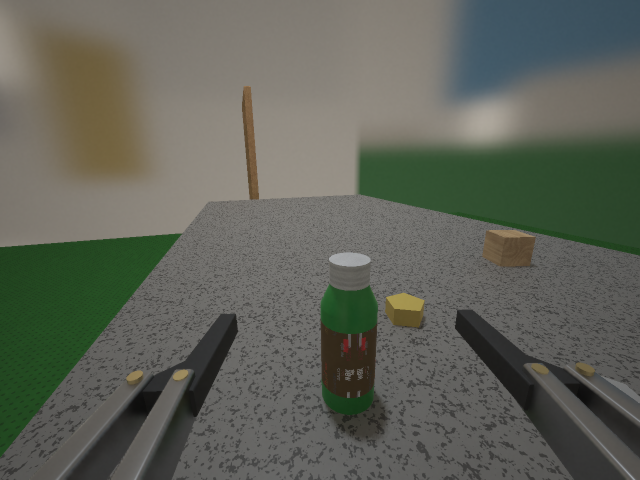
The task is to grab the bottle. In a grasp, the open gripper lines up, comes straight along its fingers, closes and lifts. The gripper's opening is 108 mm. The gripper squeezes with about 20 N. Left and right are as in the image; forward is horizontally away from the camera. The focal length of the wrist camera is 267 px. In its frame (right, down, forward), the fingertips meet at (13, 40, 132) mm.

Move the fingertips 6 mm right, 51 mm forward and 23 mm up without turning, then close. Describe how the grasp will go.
The fingers miss it, and close on air.

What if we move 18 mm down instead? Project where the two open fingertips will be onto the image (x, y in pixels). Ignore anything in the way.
(240, 355) and (451, 351)

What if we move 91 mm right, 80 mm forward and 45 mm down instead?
(381, 315) and (512, 312)

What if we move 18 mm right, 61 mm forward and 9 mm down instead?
(288, 285) and (437, 283)

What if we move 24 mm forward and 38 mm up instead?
(243, 236) and (442, 233)
